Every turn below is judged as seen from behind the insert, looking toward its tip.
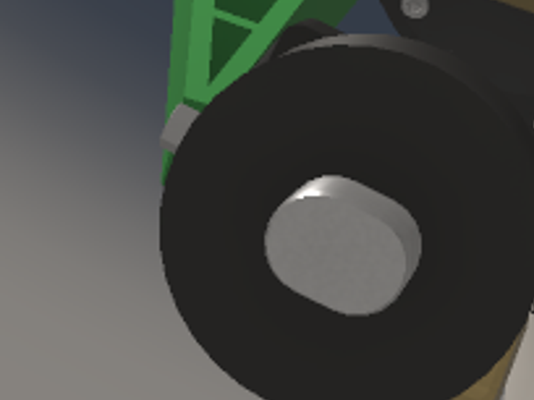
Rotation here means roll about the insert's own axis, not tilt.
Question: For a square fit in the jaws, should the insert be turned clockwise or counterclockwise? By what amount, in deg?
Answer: 7.4° clockwise
